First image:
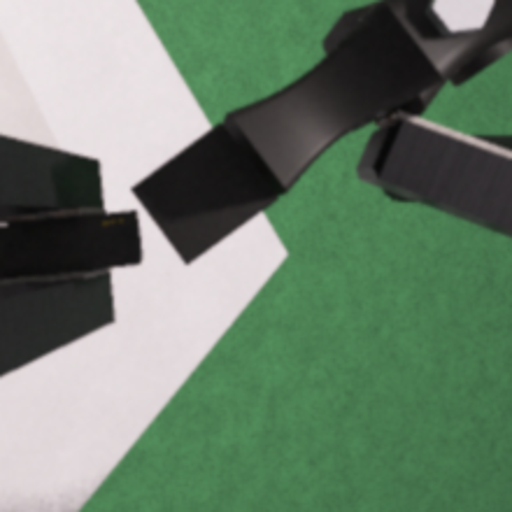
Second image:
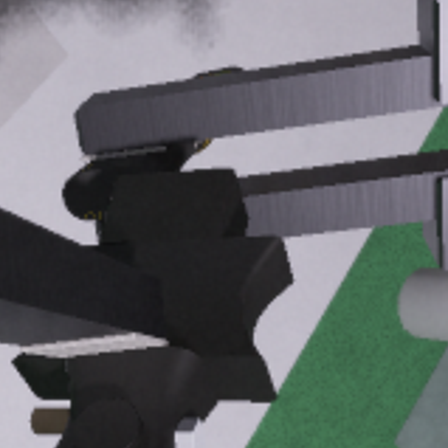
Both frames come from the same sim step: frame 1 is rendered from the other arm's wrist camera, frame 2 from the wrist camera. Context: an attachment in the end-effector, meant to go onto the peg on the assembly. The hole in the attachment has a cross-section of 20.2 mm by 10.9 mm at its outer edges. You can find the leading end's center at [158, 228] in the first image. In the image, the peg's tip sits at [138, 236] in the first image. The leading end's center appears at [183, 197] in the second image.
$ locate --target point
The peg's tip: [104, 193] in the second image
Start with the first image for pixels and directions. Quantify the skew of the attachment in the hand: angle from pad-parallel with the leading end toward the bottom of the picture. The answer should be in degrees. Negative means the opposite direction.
58
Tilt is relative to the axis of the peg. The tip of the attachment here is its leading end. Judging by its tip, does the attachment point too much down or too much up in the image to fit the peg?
down
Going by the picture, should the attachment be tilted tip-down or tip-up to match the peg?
tip-up
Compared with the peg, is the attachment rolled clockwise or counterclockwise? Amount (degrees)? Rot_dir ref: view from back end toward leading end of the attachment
4 degrees clockwise
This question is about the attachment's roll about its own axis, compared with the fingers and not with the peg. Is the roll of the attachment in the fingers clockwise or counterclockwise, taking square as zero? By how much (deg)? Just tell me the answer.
11 degrees clockwise
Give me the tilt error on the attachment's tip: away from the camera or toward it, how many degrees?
Toward the camera, 2°
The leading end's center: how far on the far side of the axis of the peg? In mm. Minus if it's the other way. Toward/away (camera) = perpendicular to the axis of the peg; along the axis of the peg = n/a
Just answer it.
-18.5
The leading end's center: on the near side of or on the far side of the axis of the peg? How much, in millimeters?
18.5 mm to the near side
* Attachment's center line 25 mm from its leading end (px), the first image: [276, 142]
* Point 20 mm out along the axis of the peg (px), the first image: [240, 225]
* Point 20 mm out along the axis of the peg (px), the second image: [72, 223]
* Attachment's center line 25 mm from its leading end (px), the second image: [161, 296]
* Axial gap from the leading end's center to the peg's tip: 4.9 mm
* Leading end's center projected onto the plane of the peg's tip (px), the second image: [188, 191]
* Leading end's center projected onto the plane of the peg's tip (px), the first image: [130, 231]
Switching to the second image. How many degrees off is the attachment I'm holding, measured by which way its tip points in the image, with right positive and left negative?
-3°
